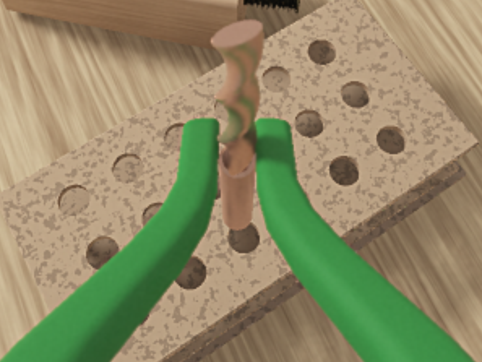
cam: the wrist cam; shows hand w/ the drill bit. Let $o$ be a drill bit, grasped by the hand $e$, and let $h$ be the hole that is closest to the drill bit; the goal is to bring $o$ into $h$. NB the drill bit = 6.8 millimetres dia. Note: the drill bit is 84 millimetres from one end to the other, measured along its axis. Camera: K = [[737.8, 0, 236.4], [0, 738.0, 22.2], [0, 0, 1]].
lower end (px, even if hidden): [237, 215]
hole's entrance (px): [243, 236]
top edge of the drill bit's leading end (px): [237, 203]
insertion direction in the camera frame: [0.00, 0.50, 0.87]
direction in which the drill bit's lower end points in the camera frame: [0.00, 0.50, 0.87]
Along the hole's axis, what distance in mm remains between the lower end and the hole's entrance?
Unclear from nearly end-on: roughly 4 to 24 mm. A side view would help.
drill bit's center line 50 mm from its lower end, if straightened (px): [237, 132]
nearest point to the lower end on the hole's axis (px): [244, 217]
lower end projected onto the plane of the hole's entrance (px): [237, 235]
